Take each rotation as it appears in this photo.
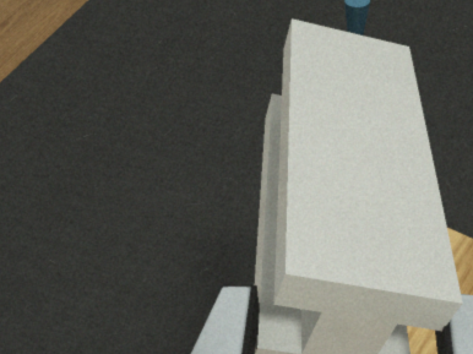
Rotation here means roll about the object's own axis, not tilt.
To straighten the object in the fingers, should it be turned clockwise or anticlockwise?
anticlockwise
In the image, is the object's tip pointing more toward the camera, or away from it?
away
